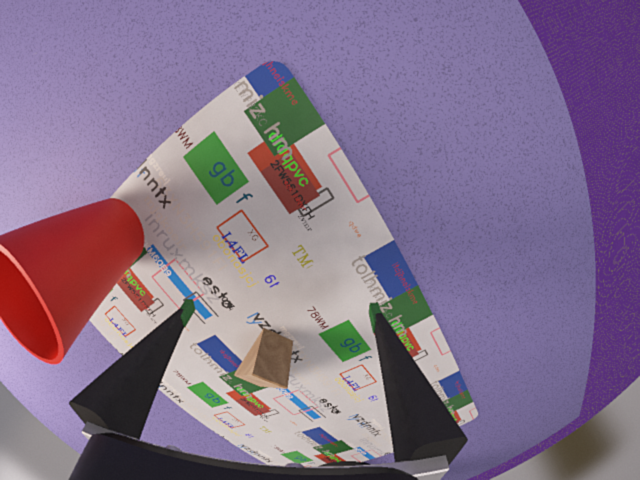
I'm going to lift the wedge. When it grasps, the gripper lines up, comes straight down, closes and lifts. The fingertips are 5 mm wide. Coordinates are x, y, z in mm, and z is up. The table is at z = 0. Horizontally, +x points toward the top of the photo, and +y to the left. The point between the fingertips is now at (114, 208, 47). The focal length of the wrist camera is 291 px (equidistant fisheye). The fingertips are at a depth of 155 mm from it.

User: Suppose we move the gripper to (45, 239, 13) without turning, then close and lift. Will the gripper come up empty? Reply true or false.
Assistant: false
